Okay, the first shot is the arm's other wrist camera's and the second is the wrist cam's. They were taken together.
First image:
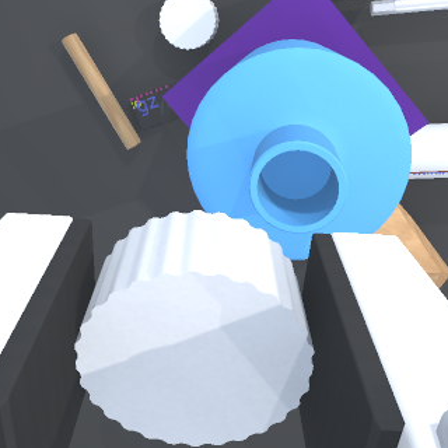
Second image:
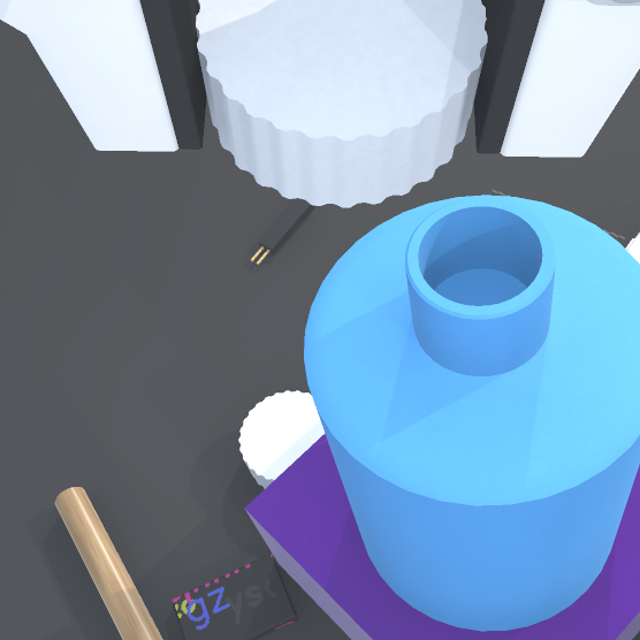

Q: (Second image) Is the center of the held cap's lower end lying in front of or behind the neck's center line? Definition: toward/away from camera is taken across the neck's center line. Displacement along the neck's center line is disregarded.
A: In front
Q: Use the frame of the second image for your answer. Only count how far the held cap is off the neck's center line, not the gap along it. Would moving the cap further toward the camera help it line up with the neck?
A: No
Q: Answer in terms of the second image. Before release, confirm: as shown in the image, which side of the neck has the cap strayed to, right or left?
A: Left
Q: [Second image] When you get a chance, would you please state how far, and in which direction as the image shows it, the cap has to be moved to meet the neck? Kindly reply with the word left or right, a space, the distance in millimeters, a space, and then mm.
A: right 15 mm
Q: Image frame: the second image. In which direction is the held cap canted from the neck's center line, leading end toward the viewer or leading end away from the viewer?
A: Away
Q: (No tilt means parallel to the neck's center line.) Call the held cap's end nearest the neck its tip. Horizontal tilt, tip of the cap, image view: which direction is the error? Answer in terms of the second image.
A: Left
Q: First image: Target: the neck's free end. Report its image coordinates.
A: (297, 188)
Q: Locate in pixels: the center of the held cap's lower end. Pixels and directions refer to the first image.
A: (198, 294)
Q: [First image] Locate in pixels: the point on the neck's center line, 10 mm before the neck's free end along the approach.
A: (299, 207)
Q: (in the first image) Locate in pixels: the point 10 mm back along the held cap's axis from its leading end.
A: (194, 354)
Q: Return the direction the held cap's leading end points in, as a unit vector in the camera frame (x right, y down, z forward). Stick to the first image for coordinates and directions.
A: [0.02, -0.37, 0.93]
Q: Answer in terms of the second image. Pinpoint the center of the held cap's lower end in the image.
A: (340, 94)
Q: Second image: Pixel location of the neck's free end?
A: (479, 254)
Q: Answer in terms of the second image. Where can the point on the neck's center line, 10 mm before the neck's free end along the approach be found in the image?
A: (478, 210)
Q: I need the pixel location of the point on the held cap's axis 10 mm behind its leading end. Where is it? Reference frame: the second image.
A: (341, 30)
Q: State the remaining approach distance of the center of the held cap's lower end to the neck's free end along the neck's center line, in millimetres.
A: 37 mm
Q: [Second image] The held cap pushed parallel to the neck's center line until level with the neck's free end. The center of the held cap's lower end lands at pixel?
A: (376, 285)
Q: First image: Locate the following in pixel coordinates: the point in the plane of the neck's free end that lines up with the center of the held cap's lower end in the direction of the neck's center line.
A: (228, 198)
